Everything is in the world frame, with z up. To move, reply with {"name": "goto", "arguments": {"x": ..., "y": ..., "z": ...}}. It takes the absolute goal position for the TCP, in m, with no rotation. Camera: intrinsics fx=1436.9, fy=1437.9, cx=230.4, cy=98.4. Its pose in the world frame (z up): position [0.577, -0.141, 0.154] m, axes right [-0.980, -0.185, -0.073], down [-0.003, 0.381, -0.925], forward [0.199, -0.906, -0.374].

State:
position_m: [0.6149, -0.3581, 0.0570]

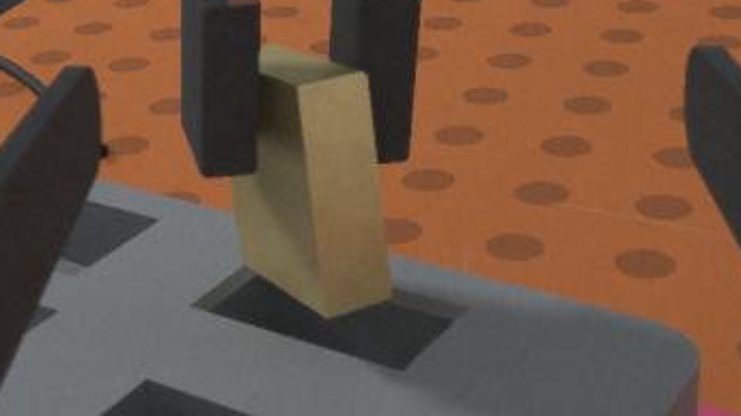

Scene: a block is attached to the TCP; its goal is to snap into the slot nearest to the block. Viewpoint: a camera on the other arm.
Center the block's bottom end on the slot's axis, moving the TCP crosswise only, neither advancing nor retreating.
{"name": "goto", "arguments": {"x": 0.6131, "y": -0.3594, "z": 0.0570}}
